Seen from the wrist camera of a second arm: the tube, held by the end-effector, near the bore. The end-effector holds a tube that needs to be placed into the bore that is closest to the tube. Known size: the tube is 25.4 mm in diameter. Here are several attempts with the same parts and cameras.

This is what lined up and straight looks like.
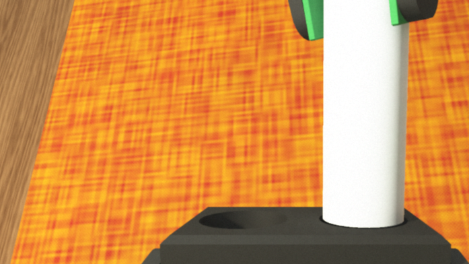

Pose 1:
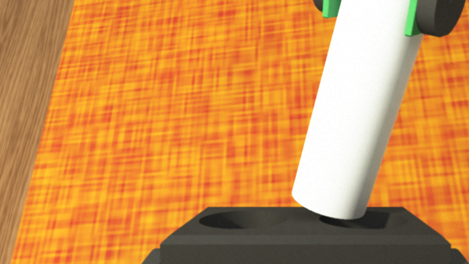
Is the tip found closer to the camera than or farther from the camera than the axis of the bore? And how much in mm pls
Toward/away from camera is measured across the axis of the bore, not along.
Farther, 7 mm
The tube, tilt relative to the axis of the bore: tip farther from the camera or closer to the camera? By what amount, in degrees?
Farther, 11.3 degrees
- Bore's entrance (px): (362, 218)
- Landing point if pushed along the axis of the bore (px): (328, 213)
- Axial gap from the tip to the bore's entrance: 4 mm

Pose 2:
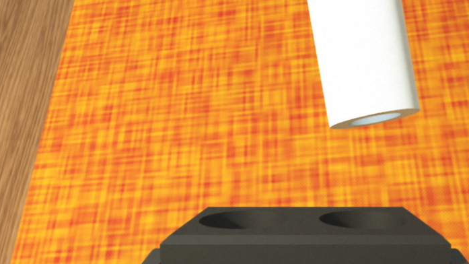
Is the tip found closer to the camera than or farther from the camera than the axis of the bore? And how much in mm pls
Closer, 11 mm
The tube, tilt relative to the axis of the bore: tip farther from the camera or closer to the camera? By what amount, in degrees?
Closer, 5.0 degrees
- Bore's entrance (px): (362, 218)
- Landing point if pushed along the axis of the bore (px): (372, 226)
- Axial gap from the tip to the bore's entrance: 31 mm

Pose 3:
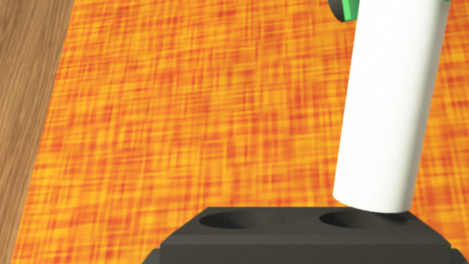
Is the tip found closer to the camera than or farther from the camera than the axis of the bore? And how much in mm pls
Farther, 4 mm
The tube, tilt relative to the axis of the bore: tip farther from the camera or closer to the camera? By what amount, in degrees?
Farther, 7.0 degrees
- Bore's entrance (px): (362, 218)
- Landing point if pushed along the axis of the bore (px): (371, 216)
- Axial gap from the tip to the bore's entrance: 6 mm

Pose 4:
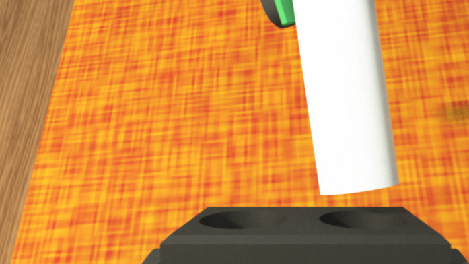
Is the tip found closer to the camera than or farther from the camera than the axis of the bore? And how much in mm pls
Farther, 2 mm
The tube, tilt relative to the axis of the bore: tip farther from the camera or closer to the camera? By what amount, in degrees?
Closer, 3.4 degrees
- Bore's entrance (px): (362, 218)
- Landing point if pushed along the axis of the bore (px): (359, 217)
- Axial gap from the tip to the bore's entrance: 9 mm

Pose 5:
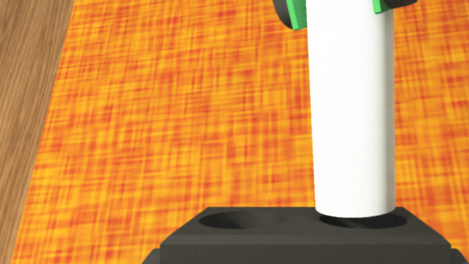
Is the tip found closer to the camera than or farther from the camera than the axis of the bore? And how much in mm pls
Farther, 2 mm
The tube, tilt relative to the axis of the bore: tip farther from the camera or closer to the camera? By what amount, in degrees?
Farther, 4.2 degrees
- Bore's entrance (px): (362, 218)
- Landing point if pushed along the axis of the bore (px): (354, 217)
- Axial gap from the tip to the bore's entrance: 4 mm

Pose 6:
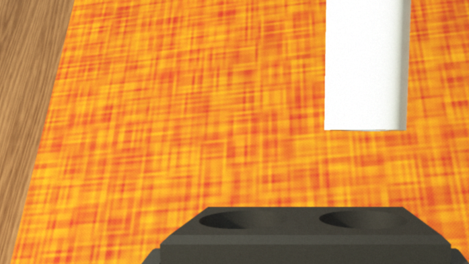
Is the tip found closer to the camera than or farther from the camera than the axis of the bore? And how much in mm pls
Farther, 2 mm
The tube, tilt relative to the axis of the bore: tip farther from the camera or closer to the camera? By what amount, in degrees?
Closer, 0.7 degrees
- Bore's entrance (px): (362, 218)
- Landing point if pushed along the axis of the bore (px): (363, 217)
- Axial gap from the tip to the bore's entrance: 28 mm
